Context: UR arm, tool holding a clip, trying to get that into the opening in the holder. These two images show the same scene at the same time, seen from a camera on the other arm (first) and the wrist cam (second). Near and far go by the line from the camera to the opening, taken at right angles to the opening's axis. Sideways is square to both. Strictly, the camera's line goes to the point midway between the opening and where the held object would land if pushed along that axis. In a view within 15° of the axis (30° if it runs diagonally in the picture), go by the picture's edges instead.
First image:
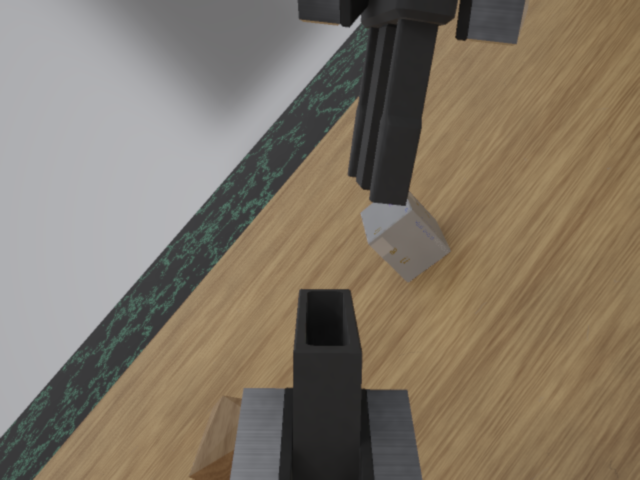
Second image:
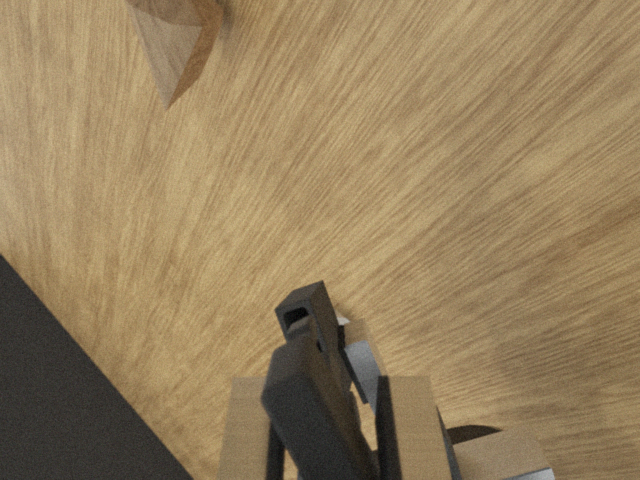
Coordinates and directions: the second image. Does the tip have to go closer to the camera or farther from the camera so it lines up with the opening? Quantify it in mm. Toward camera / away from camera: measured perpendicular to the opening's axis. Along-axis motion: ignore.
7.6 mm farther
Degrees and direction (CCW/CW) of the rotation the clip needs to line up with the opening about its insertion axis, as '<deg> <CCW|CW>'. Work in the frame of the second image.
7 CW
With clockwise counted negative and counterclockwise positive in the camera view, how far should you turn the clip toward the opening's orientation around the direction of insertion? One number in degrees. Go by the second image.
-7°
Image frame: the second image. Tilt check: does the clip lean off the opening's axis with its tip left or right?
Left
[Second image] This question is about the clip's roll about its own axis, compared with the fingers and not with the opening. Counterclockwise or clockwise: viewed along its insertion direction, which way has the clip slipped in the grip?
It has slipped counterclockwise in the grip.
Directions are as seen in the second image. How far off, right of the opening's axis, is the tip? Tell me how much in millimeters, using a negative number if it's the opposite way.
3.7
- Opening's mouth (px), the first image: (326, 314)
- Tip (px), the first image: (373, 188)
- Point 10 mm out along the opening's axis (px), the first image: (327, 260)
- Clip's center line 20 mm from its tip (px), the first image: (393, 69)
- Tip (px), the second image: (323, 362)
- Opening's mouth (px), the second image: (310, 355)
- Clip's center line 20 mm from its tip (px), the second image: (324, 395)
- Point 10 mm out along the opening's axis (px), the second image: (304, 367)
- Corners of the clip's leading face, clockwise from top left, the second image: (290, 325), (311, 314), (356, 399), (335, 409)
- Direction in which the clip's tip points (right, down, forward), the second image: [0.00, -0.11, 0.99]
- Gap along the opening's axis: 22.3 mm
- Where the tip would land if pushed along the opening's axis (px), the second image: (334, 337)
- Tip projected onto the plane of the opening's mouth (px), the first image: (369, 309)
